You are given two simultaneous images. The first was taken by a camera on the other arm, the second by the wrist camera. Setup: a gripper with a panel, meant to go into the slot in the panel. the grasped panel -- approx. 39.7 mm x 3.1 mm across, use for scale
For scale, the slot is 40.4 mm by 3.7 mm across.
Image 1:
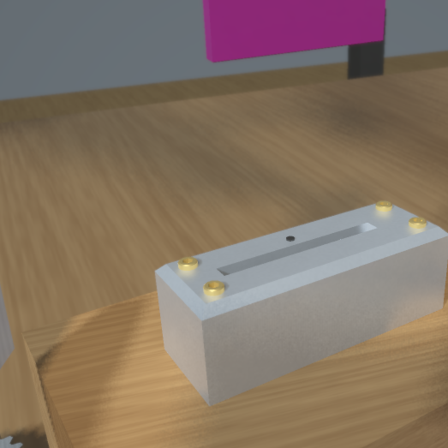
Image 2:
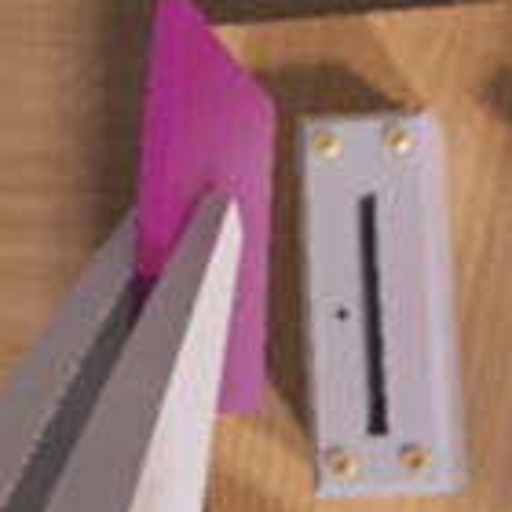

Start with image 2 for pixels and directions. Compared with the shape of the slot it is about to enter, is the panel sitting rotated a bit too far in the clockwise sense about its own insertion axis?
Yes
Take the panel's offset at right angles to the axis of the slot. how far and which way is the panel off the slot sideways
7.3 mm left
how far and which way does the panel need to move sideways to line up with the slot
7.3 mm right
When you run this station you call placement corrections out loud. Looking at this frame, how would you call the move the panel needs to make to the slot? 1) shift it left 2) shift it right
2
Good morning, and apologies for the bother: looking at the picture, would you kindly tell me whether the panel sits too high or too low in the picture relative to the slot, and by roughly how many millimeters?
Too high, by 4.1 mm
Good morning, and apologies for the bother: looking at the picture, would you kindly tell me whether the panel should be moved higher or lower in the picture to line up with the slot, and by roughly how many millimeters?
Lower, by 4.1 mm
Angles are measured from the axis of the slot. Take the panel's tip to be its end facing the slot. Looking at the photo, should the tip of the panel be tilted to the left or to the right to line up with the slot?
To the right.
